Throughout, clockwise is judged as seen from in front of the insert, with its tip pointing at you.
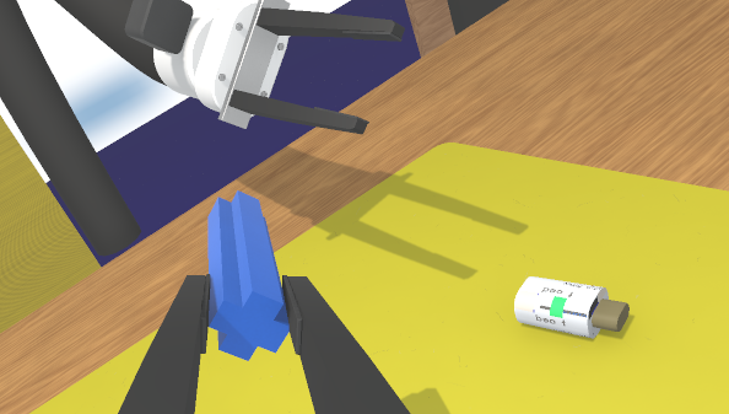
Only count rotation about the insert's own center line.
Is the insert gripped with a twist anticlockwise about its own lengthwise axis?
yes
